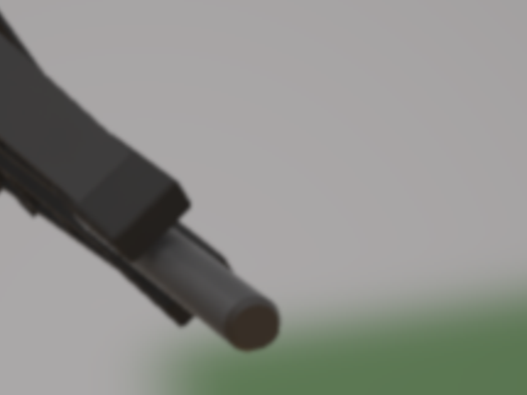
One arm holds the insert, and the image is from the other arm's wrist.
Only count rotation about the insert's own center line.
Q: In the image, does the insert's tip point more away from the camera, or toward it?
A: Toward
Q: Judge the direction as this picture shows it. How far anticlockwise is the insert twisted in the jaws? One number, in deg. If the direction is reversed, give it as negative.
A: +14
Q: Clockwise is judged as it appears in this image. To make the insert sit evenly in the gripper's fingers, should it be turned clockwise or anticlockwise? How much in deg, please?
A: Clockwise, 14°
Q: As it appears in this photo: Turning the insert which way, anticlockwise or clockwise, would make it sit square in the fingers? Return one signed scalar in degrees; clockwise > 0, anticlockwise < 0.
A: +14
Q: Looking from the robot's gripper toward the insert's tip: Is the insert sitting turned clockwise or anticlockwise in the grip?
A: Clockwise
